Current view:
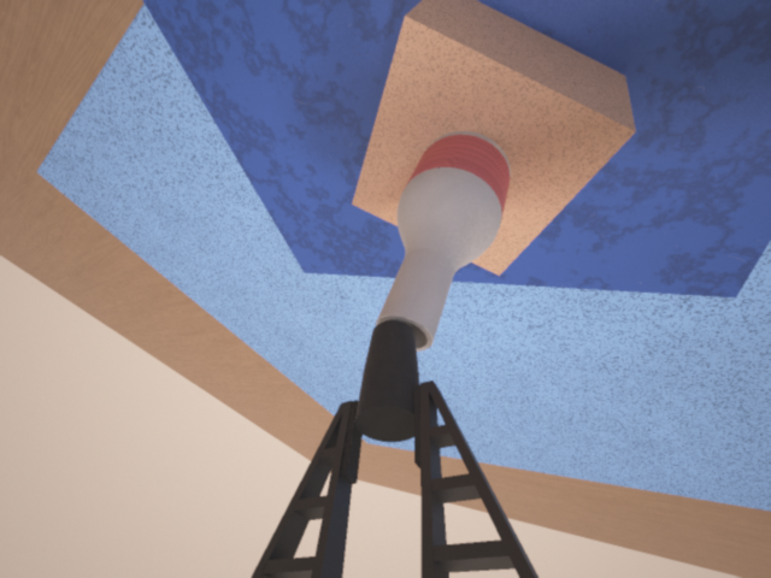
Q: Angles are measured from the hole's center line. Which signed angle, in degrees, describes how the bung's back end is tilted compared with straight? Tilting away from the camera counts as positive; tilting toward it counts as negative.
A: -14°
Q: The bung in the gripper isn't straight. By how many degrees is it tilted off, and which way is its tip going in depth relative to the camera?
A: 14°, tip away from the camera
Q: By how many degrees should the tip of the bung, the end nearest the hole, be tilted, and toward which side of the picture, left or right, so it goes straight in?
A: 14° to the right
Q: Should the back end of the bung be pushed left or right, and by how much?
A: Left, 14°
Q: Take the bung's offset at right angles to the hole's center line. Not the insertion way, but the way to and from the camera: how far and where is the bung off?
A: 3 mm too close to the camera
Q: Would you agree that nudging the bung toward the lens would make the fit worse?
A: Yes
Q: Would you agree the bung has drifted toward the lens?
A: Yes
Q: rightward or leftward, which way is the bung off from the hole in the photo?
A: leftward
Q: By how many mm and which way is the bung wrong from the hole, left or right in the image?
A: 3 mm left
